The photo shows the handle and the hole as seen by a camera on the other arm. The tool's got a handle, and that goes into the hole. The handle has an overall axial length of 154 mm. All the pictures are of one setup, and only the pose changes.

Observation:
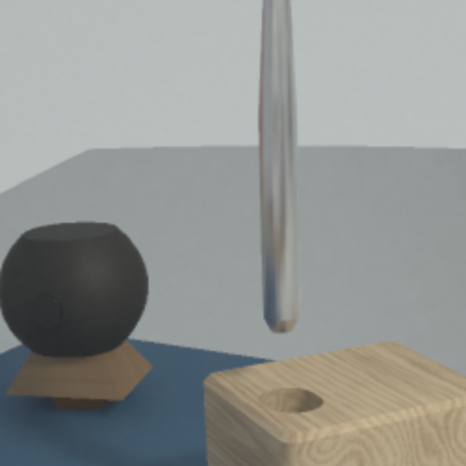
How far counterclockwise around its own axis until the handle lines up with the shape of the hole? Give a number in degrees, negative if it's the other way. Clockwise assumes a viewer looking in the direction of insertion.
+42
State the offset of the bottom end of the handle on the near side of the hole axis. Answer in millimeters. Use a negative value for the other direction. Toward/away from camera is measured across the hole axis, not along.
-11
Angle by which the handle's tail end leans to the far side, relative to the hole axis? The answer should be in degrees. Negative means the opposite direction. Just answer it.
+4
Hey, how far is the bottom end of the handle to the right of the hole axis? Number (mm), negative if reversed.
-2

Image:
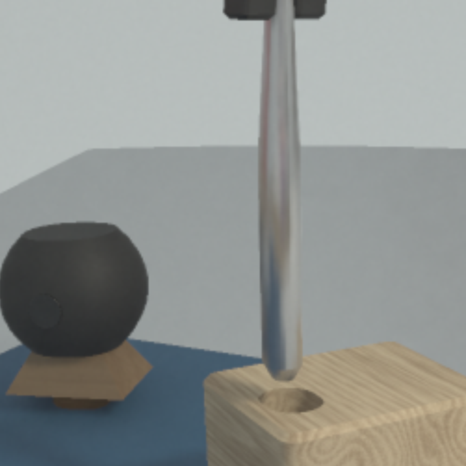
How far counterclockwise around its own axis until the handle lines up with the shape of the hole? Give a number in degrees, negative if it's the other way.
+4
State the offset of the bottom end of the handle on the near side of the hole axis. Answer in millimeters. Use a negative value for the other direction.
+3
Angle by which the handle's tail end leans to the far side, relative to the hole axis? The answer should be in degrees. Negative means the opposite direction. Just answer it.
0
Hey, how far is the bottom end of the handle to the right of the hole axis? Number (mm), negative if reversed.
-2

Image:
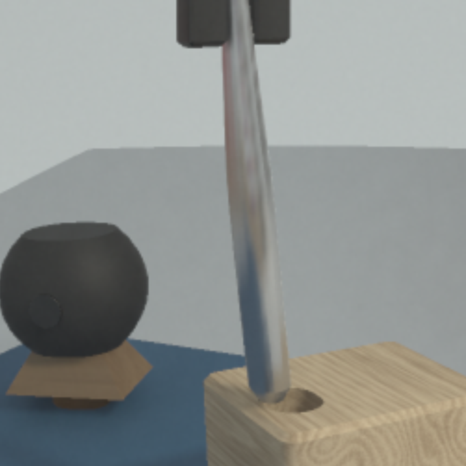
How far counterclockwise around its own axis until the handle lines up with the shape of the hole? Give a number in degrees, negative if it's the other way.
-13
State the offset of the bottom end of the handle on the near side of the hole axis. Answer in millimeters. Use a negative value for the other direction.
+3
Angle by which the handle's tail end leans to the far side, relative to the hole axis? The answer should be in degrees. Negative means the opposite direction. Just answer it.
-3
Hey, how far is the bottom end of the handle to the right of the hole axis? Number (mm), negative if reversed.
-5

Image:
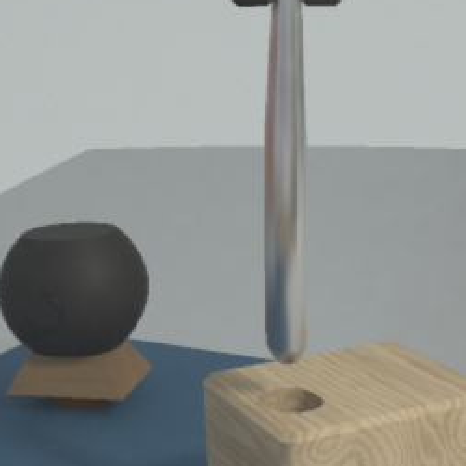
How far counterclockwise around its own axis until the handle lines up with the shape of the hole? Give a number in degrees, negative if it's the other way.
0
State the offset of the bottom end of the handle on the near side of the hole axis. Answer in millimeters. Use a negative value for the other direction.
-2
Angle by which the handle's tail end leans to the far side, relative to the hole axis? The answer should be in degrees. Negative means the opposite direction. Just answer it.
0
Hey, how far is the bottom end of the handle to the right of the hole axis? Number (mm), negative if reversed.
-1

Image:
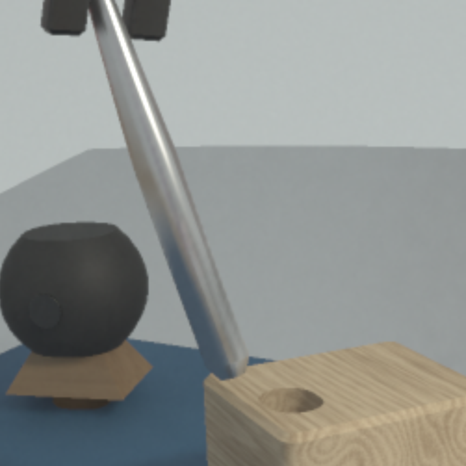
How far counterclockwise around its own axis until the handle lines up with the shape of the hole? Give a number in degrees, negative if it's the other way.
-25
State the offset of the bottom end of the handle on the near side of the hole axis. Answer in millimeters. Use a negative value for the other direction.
+8
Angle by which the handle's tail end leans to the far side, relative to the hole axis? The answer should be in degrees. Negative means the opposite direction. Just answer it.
+8
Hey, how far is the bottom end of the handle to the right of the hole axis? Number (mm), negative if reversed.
-15

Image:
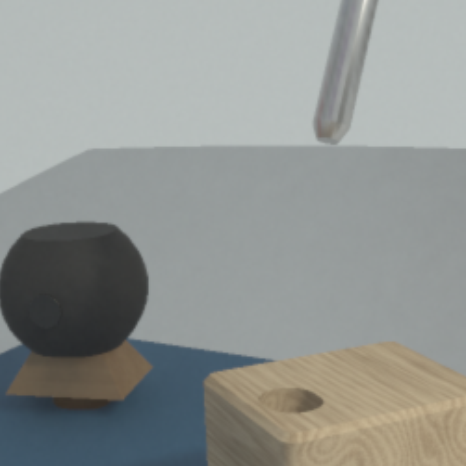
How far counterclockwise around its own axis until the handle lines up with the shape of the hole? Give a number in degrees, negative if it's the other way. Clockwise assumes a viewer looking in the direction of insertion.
+19
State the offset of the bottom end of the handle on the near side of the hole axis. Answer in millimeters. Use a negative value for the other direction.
-12
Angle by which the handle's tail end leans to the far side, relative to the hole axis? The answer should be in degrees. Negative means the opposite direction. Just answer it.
+19
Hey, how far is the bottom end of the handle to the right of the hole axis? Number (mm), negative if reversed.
+10

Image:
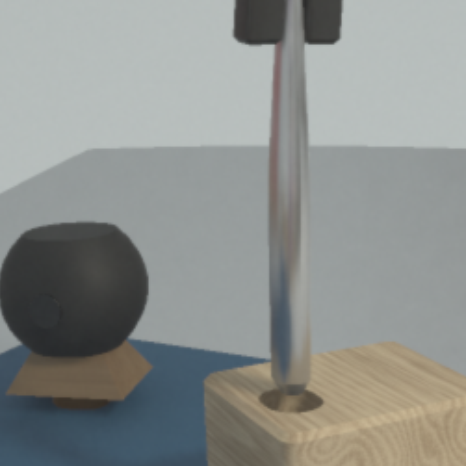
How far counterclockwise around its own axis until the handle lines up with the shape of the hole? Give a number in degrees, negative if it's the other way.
0
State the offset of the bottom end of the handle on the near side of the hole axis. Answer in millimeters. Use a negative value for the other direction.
-3
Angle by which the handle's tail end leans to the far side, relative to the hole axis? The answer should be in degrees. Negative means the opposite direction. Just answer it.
0
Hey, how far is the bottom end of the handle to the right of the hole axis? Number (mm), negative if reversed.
0

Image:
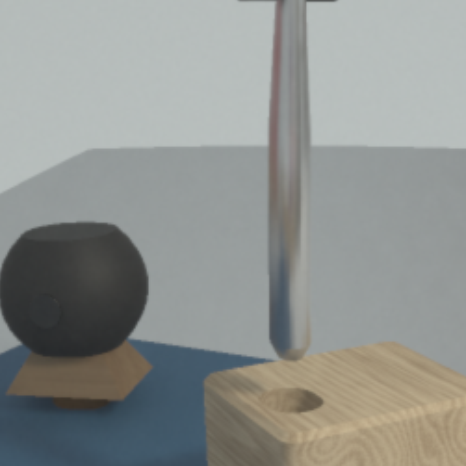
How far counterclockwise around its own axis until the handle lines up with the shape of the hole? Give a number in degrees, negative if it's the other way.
0
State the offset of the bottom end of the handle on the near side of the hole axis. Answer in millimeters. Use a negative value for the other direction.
0
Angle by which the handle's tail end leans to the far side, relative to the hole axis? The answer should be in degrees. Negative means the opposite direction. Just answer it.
0
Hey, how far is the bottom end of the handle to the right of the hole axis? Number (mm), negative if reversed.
0
